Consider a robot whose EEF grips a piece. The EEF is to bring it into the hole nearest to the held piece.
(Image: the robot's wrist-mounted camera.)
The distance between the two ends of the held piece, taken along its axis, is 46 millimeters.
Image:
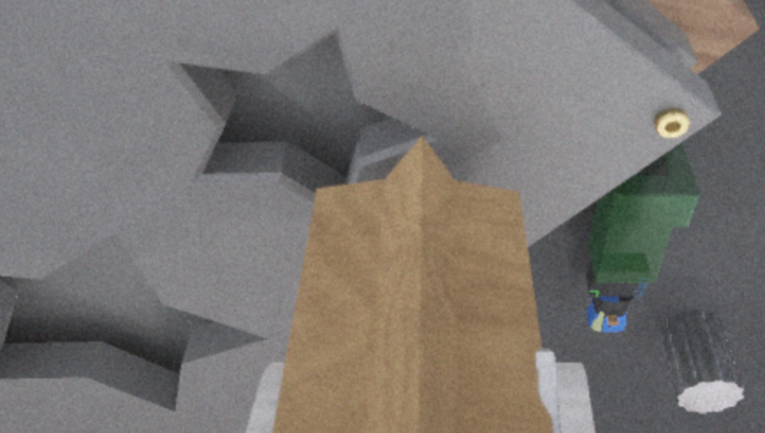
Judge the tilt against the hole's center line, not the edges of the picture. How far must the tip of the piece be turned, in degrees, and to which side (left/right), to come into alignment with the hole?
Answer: 2 degrees, right
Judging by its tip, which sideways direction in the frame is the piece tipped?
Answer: Left
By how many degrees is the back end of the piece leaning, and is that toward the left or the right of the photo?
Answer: 2°, toward the right.
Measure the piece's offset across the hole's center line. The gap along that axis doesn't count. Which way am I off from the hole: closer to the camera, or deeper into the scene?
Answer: Deeper into the scene.
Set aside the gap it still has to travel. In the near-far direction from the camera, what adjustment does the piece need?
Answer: Move it nearer the camera.
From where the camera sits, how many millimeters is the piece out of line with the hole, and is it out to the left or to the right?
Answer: 20.1 mm, to the right
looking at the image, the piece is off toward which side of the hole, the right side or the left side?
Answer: the right side
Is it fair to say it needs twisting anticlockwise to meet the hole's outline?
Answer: No
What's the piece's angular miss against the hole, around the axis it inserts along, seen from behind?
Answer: 18 degrees counterclockwise
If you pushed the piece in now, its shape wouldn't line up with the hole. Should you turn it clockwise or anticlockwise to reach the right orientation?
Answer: Turn it clockwise.
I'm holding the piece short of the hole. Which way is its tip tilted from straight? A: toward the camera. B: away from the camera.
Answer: B
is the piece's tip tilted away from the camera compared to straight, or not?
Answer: yes
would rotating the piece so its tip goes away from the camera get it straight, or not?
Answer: no
